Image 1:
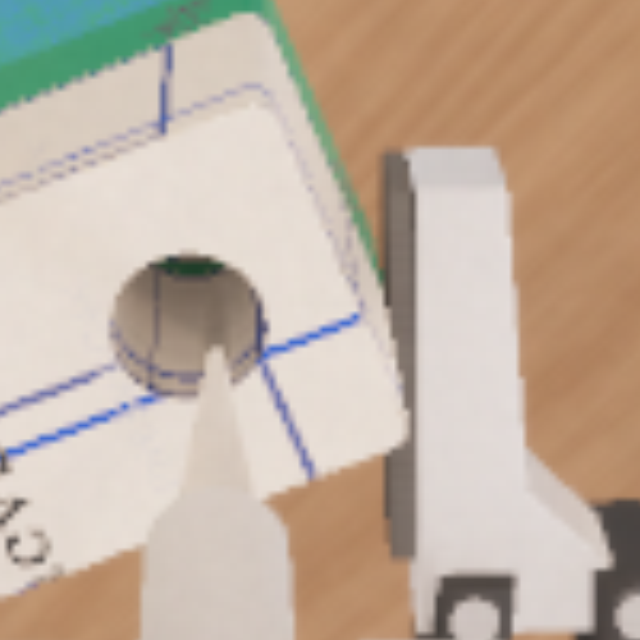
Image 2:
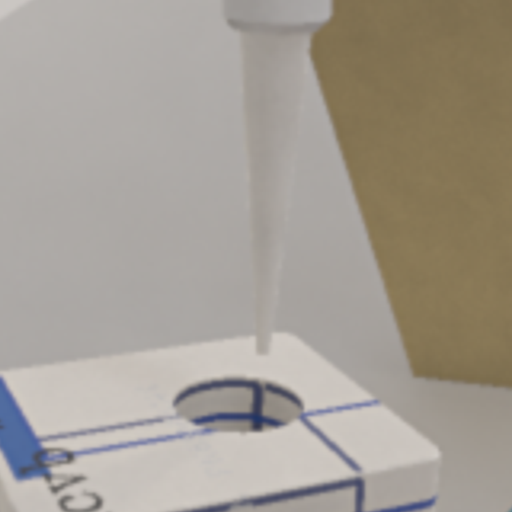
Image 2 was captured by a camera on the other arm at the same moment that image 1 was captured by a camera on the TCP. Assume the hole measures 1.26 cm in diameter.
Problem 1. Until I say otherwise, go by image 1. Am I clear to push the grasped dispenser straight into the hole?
Yes. It's lined up and straight, so slide it straight in.
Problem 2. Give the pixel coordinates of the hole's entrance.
(188, 328)
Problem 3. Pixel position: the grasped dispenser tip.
(216, 355)
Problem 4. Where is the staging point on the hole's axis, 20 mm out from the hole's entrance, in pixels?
(184, 439)
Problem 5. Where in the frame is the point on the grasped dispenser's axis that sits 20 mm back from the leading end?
(216, 473)
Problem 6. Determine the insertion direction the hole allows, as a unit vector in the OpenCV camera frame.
[-0.04, -0.28, 0.96]
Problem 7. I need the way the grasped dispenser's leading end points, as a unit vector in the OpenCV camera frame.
[-0.04, -0.28, 0.96]
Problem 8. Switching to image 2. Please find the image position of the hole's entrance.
(238, 403)
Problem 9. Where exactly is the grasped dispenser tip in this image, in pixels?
(263, 353)
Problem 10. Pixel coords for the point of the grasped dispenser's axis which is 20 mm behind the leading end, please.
(271, 144)
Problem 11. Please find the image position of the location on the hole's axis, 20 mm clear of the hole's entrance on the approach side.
(244, 201)
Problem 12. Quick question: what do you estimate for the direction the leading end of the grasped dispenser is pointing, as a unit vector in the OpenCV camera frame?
[-0.01, 0.94, 0.34]
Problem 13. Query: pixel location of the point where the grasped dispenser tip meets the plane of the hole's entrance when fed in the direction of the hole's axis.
(261, 403)
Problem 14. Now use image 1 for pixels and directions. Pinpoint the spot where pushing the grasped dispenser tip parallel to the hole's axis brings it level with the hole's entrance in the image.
(216, 328)
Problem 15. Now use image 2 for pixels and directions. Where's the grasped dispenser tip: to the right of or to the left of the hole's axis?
Right
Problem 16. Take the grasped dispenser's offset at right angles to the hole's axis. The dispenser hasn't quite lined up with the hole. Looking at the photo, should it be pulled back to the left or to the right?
It should be pulled back to the left.
